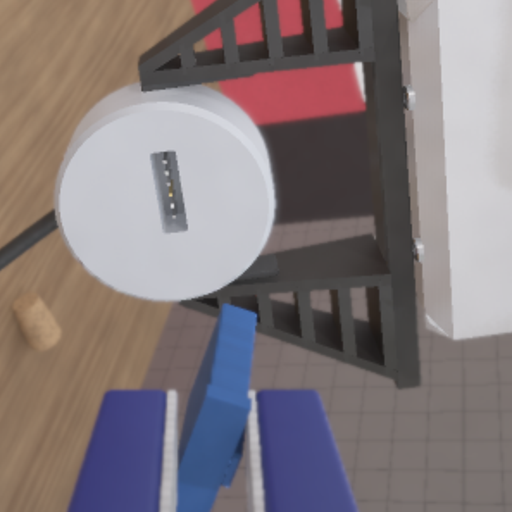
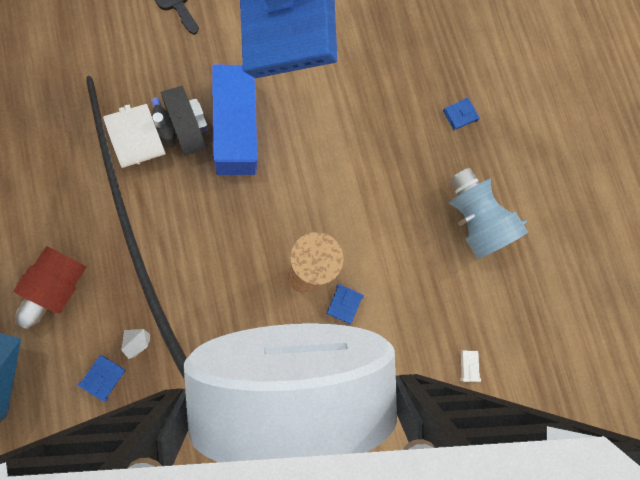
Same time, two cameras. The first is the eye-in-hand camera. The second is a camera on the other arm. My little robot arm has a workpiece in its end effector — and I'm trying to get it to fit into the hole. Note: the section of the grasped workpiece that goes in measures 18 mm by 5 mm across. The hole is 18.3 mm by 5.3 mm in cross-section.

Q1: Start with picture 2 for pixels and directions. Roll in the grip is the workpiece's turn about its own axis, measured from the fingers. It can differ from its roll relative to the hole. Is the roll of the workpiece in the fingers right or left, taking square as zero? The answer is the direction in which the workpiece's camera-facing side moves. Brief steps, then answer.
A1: Across its leading end, its midline runs from (248, 75) to (333, 58)
Square in the fingers, that would run from (243, 71) to (336, 63)
So it's rolled about 17° left
=> Left
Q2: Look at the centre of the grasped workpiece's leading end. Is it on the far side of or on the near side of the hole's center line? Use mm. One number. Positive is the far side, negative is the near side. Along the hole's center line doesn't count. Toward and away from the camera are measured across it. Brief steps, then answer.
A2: Picture 2: leading end at (289, 67), hole at (305, 348)
Picture 1: leading end at (221, 357), hole at (169, 192)
Let g be the gap along the axis, d the offset away from picture 2's camera, and s the offset to the right in picture 2
s ≈ -0.2 mm
In picture 2 it looks 52.5 mm out along the axis: 0.96 g + 0.28 d = 52.5
In picture 1 it looks 9.7 mm across the axis (right is positive): -0.97 d - 0.24 s = 9.7
Solving: g = 57.6 mm, d = -10.0 mm
=> -10.0
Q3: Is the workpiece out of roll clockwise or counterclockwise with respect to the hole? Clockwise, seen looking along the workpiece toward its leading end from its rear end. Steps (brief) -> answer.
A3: Across its leading end, its midline runs from (248, 75) to (333, 58)
Matched to the hole, that would run from (242, 68) to (336, 65)
So it's rolled about 25° clockwise
=> Clockwise
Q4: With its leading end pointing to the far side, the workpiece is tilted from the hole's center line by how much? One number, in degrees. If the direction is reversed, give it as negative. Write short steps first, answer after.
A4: If it were straight, the workpiece would be seen about 104° from end-on
It's seen about 110° from end-on
Its rear end leans 110 - 104 = 6° to the far side, so its leading end points to the near side
=> -6
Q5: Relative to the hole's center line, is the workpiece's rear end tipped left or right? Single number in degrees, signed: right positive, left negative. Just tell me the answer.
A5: 0
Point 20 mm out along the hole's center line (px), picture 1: (164, 239)
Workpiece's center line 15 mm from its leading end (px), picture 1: (210, 428)
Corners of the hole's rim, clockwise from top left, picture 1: (149, 153), (175, 150), (188, 231), (163, 234)
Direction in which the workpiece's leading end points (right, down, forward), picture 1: [0.12, -0.36, 0.93]
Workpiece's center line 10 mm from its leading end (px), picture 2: (287, 15)
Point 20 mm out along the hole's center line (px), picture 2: (300, 257)
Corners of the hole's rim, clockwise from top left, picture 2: (264, 347), (346, 342), (348, 349), (262, 354)
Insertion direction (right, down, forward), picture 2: [0.05, 1.00, 0.08]
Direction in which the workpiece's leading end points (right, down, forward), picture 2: [0.05, 1.00, -0.03]
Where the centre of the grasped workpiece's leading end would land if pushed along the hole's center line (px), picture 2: (305, 362)
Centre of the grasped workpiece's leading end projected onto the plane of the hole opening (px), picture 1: (217, 187)
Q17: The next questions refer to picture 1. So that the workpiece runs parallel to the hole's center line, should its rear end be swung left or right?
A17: Right
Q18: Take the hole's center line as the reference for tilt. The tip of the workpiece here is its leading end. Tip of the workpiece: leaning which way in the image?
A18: Right
